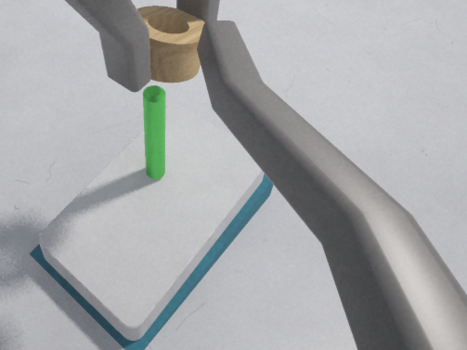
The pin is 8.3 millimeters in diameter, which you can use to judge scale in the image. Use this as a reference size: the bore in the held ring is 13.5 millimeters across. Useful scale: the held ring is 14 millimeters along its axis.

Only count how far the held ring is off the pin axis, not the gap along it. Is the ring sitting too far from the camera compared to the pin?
No
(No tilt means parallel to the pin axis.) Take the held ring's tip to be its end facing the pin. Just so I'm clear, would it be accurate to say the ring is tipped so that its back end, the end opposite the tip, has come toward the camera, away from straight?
No
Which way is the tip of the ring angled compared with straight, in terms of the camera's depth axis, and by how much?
Toward the camera, 14°
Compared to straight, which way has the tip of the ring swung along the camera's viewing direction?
Toward the camera
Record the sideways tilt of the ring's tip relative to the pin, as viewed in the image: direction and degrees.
Left, 10°
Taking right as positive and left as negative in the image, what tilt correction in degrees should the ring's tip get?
10°
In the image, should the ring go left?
Yes
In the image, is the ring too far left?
No
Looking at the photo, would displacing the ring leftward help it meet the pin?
Yes
